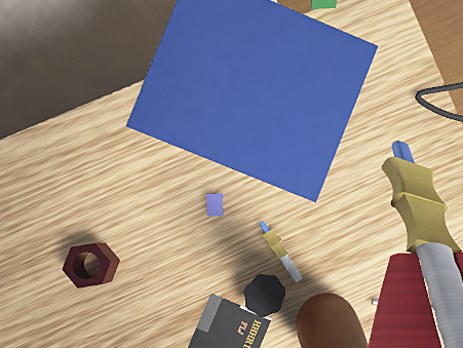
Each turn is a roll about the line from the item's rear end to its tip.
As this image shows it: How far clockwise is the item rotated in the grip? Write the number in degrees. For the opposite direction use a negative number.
+24
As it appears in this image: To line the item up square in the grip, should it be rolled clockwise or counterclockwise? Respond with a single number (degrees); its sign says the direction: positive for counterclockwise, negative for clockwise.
+24
